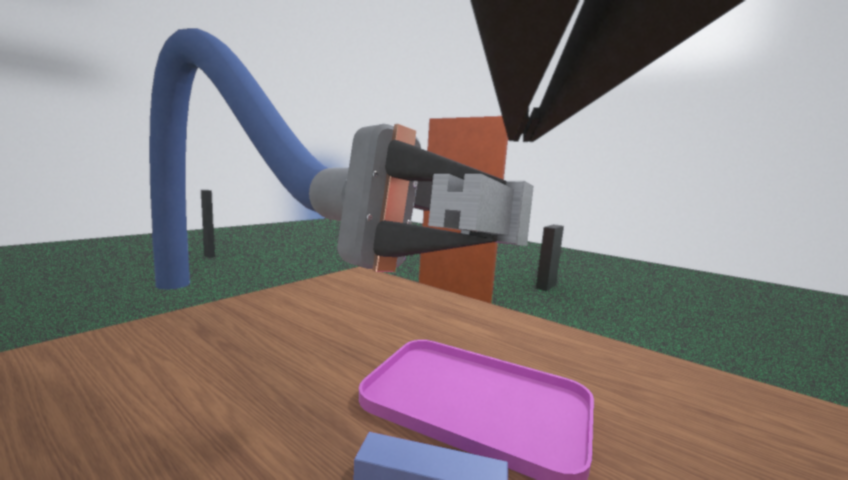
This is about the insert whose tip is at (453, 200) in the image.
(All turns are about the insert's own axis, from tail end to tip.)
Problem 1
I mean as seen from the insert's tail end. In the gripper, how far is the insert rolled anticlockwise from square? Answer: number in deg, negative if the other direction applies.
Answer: -3.3
